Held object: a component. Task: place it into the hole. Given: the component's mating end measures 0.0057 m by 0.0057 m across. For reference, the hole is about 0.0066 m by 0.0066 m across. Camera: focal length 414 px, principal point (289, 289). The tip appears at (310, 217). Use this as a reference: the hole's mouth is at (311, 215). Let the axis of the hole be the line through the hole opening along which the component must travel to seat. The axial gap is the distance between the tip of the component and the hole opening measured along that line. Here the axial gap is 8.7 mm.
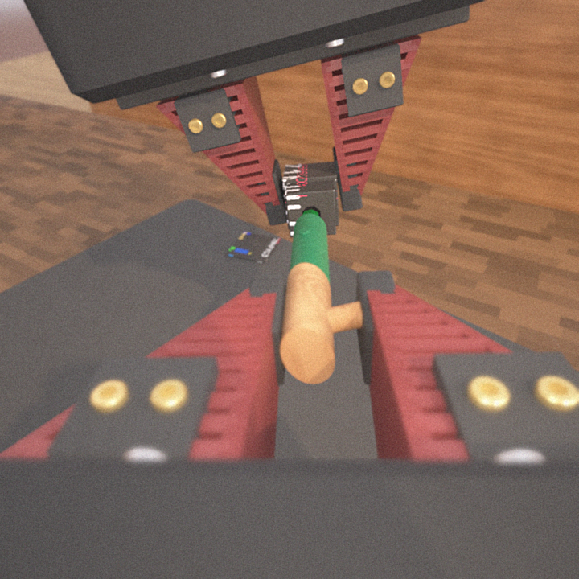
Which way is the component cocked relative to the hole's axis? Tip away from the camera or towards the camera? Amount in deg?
0°

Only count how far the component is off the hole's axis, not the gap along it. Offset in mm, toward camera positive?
2.8 mm

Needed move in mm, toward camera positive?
-2.8 mm
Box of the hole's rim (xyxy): [301, 206, 320, 223]
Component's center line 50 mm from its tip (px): (308, 303)
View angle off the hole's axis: 23°
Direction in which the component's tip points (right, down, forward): [0.05, -0.55, 0.84]
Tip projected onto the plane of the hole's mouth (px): (310, 207)
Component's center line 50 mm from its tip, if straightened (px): (308, 303)
